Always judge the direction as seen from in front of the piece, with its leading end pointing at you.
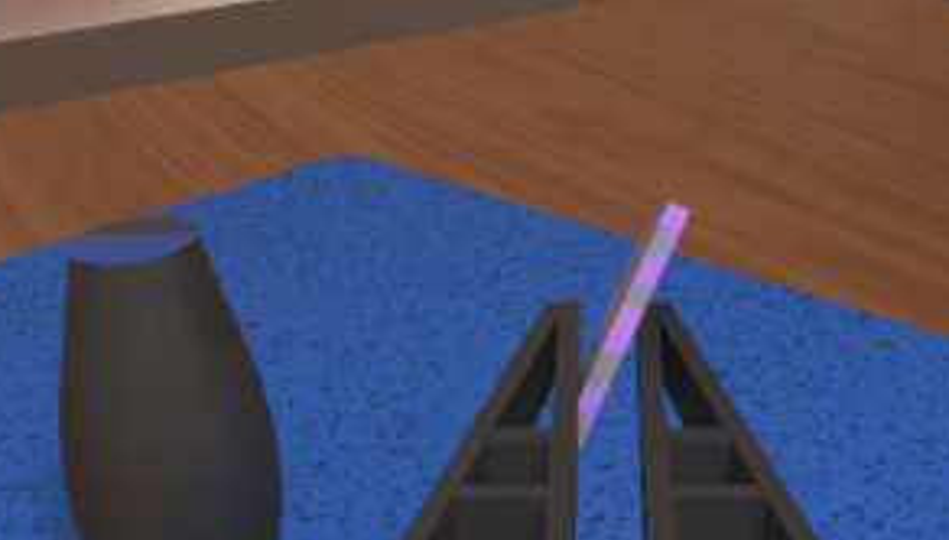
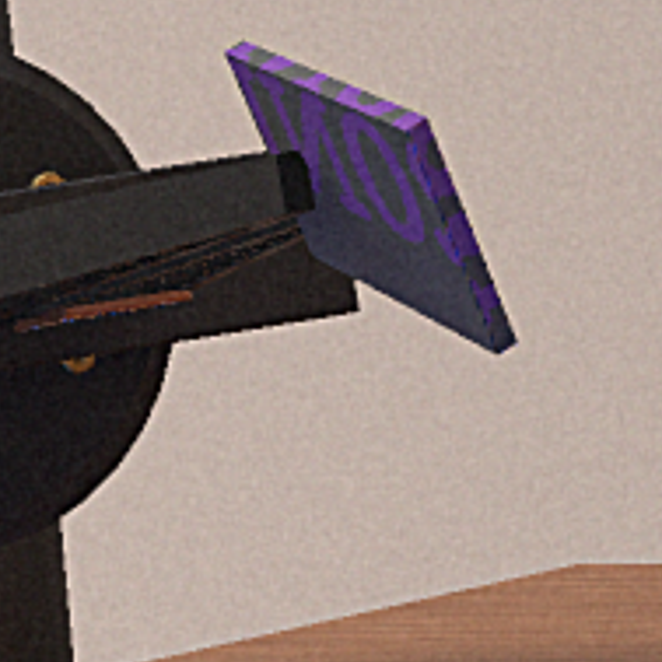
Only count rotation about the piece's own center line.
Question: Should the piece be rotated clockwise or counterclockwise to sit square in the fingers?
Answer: clockwise
